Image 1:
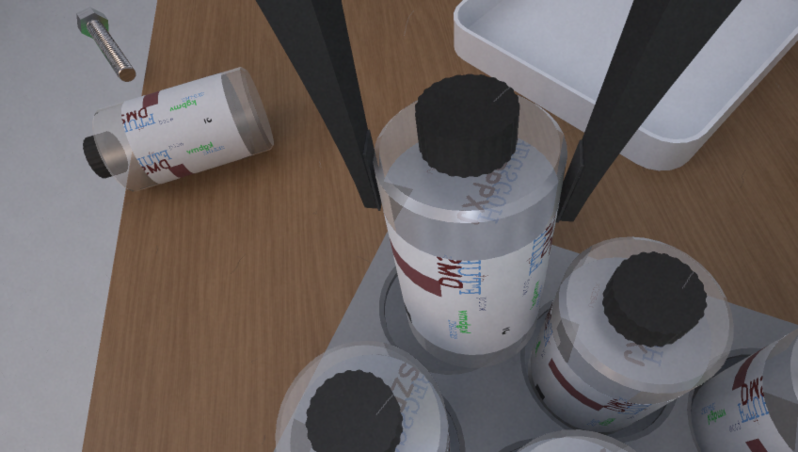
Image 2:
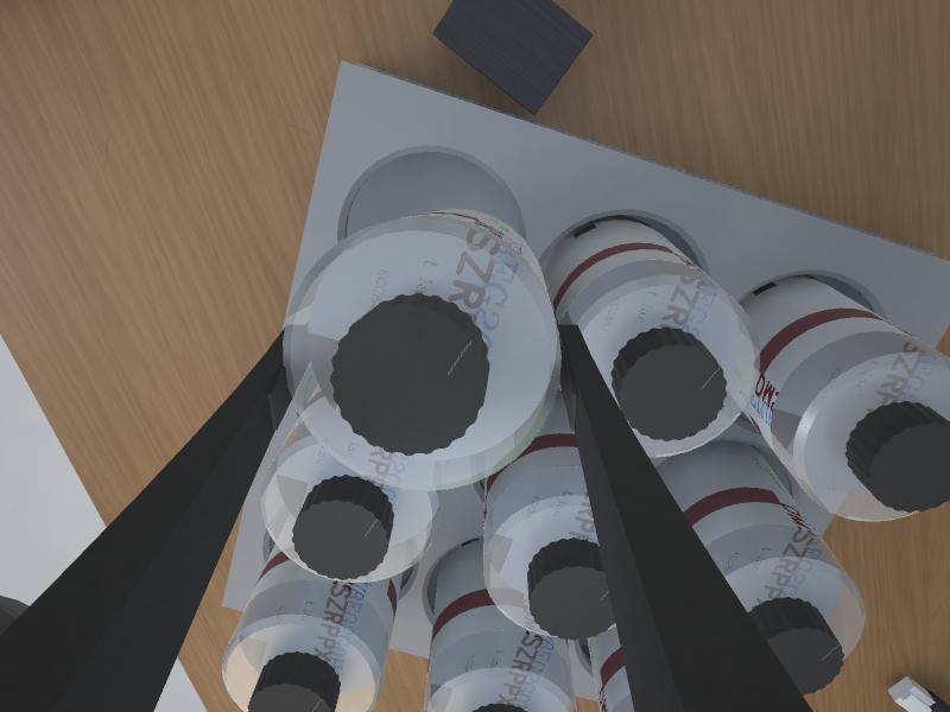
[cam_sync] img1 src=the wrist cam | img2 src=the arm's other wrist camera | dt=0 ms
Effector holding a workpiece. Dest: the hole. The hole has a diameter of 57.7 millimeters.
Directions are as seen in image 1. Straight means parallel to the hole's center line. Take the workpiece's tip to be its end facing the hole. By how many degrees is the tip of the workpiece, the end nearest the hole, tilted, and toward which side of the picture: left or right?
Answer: 2° to the right
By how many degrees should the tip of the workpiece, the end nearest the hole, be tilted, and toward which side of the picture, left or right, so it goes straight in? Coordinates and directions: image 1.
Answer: 2° to the left
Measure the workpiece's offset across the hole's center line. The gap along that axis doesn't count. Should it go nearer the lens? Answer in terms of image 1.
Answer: No
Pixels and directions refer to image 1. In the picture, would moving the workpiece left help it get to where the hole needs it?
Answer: Yes
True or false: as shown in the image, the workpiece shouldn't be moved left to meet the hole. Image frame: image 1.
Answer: False
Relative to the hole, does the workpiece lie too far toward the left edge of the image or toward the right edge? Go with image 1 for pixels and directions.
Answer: It lies too far toward the right edge.
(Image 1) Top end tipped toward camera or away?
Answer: away
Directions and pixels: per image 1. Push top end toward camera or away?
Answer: toward
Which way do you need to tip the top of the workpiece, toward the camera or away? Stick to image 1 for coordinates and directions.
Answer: toward
